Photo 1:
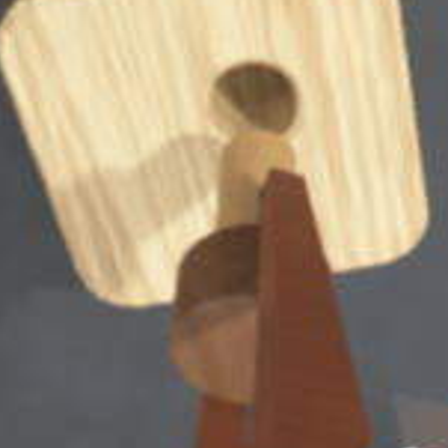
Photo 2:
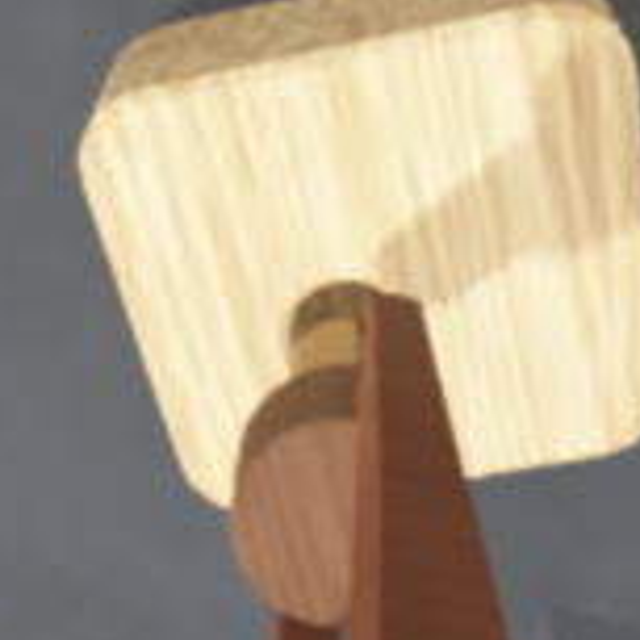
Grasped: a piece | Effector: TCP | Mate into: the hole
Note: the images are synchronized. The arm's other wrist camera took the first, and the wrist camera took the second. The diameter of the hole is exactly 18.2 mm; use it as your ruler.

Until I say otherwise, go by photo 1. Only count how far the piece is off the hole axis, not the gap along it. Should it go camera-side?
Yes.
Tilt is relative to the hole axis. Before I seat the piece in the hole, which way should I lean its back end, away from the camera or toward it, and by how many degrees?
Toward the camera, by 11 degrees.
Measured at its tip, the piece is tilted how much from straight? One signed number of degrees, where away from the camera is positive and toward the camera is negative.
-11°
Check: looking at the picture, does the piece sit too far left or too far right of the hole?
Too far right
